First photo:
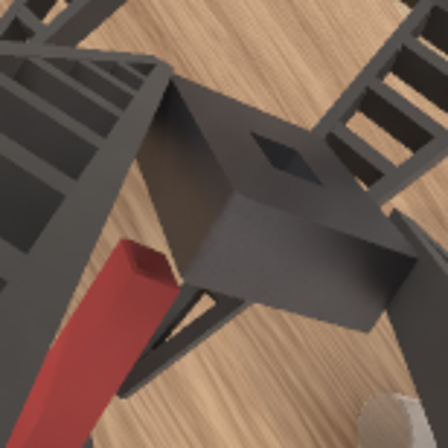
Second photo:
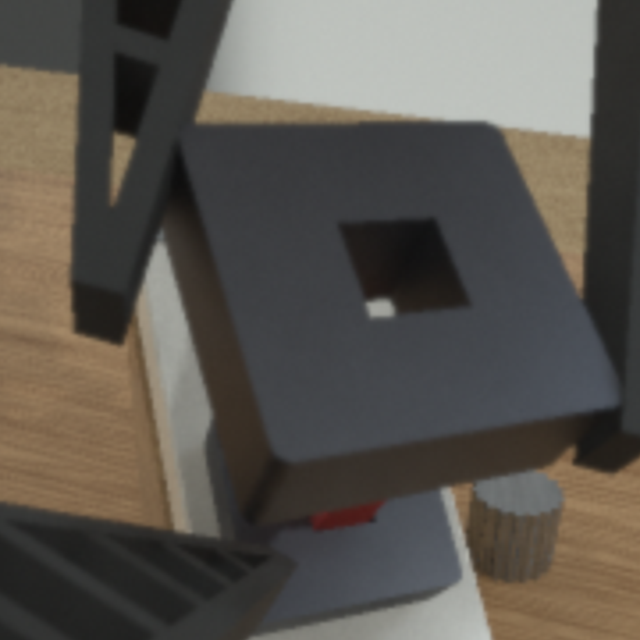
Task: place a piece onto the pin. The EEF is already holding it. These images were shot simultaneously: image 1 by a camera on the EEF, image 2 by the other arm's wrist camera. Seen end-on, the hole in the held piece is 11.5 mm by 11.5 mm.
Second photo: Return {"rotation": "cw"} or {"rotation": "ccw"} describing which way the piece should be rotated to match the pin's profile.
{"rotation": "cw"}
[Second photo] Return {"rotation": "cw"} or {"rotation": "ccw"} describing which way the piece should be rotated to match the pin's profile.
{"rotation": "cw"}
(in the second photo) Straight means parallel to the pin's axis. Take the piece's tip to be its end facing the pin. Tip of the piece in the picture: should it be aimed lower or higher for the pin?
higher
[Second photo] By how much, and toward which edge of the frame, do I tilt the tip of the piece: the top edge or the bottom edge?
6° toward the top edge
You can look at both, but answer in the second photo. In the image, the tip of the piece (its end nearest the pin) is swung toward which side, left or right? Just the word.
left
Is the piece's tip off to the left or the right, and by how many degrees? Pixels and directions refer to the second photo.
The left, 2°
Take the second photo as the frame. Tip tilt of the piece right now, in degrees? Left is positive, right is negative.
+2°
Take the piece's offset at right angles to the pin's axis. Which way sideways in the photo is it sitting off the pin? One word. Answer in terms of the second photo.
left
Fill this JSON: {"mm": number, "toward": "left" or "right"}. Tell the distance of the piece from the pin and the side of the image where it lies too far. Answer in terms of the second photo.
{"mm": 10.9, "toward": "left"}
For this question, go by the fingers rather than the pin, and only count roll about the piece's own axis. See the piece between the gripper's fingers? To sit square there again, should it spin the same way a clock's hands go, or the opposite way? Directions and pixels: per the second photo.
It should spin the same way as a clock's hands, by 26°.
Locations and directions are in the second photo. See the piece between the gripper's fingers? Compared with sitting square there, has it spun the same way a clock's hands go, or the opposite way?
It has spun the opposite way to a clock's hands, by 26°.
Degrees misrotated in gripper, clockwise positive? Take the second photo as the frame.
-26°
